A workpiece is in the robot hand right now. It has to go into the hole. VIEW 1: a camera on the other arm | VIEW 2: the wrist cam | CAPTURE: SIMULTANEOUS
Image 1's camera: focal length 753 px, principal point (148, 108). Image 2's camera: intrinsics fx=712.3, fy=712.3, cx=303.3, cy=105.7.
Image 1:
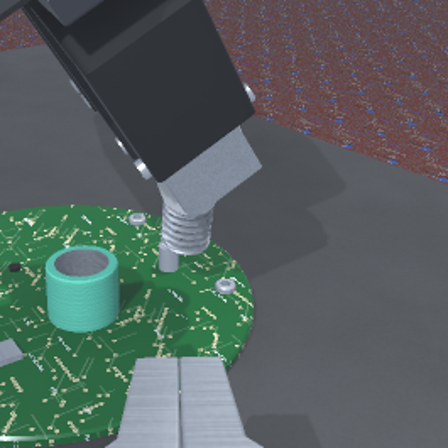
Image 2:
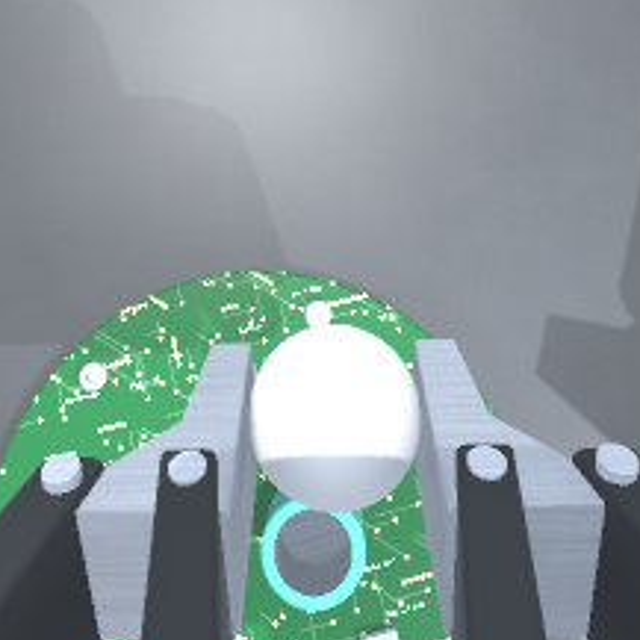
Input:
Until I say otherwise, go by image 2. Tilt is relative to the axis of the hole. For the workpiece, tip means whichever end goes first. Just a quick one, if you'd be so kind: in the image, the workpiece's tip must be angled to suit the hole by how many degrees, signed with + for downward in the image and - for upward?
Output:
-2°
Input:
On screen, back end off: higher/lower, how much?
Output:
Higher, 2°
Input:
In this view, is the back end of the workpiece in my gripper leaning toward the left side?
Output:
No
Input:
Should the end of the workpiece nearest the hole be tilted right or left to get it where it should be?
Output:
right
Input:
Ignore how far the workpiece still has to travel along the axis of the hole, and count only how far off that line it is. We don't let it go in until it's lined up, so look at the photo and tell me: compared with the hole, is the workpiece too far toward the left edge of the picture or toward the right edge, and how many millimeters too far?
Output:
Toward the left edge, 0.8 mm
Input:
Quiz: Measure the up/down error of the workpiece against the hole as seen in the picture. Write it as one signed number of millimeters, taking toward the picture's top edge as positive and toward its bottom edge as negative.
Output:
+29.3 mm
